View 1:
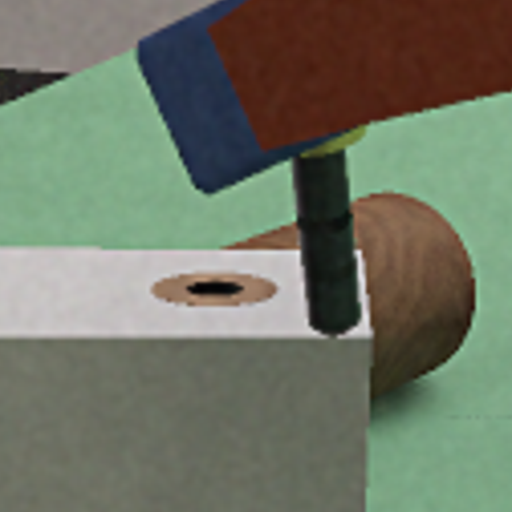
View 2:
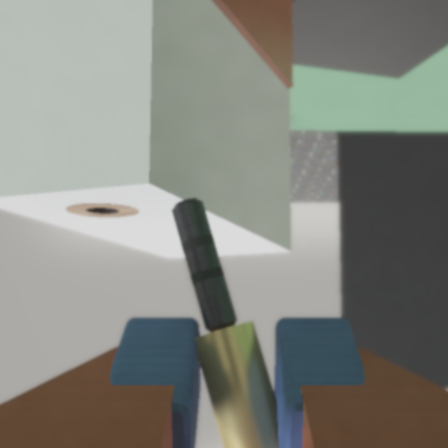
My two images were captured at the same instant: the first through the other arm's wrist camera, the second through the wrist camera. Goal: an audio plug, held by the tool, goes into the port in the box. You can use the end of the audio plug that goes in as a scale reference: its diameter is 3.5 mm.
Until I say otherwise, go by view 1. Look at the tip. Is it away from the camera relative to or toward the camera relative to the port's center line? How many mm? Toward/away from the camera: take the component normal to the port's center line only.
14.8 mm toward
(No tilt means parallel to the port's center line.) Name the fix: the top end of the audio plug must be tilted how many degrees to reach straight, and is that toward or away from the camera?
15 degrees away from the camera
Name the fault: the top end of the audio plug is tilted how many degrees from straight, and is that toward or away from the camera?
15 degrees toward the camera
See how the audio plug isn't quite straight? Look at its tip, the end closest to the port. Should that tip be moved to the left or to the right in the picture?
Left
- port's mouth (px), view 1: [214, 289]
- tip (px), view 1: [335, 326]
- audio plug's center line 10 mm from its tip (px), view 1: [321, 188]
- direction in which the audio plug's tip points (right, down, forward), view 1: [0.14, 0.73, 0.66]
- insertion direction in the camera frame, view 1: [0.01, 0.89, 0.46]
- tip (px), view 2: [185, 201]
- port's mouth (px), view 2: [102, 210]
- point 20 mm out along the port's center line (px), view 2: [97, 375]
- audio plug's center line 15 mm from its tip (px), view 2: [225, 339]
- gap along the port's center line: 1.7 mm
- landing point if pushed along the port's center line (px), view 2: [186, 186]
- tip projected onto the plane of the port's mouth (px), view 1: [335, 350]
